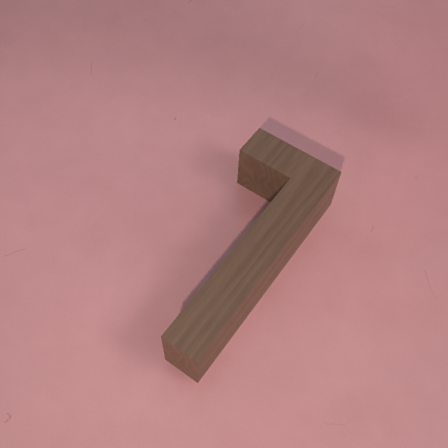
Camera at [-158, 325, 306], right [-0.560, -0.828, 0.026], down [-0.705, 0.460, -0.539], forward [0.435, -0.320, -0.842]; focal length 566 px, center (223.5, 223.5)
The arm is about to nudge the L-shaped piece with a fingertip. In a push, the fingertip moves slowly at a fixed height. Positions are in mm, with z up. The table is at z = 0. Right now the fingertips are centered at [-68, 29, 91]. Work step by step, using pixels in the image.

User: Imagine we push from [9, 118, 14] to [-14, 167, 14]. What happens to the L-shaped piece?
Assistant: Center of mass: [260, 241]
Path: [327, 142] to [291, 197]
Looking along the push, its line passes 1 mm left of the center of mass.
That leaves almost no lever to turn it.
Answer: It slides along with almost no turn.
